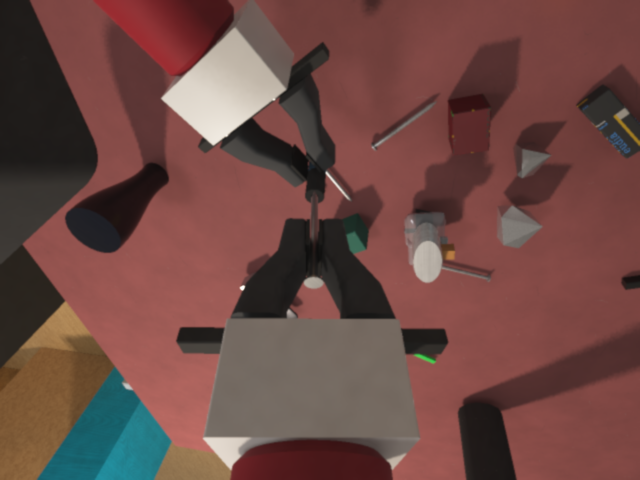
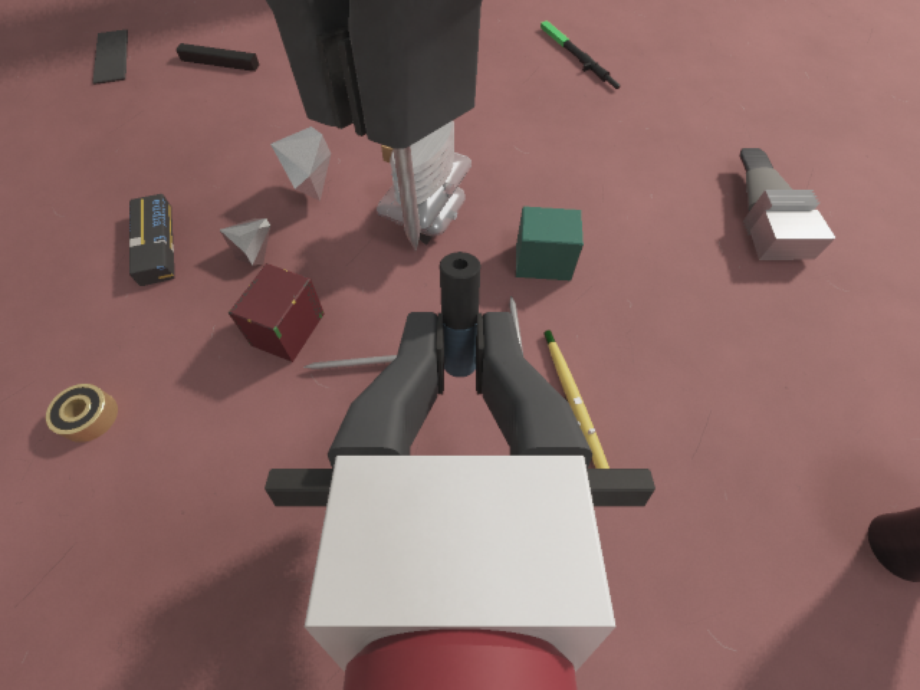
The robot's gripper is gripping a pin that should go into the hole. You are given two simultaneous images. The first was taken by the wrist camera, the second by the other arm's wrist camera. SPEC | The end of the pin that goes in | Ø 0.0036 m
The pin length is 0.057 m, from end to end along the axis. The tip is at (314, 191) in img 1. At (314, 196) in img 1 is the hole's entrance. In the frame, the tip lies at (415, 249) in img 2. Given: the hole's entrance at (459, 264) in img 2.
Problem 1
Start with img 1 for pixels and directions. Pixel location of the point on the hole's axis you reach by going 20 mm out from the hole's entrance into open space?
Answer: (312, 221)

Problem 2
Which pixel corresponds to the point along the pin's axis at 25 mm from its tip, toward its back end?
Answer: (314, 225)

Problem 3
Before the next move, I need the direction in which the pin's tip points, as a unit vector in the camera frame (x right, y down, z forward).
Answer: [0.00, -0.74, 0.68]

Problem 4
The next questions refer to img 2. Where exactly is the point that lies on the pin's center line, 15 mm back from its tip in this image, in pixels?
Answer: (407, 192)

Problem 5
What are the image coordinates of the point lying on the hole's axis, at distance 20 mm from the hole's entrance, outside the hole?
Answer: (459, 200)

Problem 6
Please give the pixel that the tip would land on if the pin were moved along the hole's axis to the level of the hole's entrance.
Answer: (419, 295)

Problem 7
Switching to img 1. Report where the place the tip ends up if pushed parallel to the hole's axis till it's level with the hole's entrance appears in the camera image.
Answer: (316, 174)

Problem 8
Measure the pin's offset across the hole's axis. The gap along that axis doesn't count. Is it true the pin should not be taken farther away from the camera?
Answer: No

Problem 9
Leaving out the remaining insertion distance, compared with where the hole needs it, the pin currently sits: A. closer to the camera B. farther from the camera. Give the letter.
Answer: A

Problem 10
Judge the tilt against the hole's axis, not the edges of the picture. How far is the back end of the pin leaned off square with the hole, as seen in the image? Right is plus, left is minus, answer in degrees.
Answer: 3°

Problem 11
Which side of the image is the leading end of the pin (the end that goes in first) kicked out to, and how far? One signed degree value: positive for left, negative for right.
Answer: 3°

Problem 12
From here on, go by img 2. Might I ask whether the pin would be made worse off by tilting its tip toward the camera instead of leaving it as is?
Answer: Yes

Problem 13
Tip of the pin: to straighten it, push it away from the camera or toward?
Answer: Away
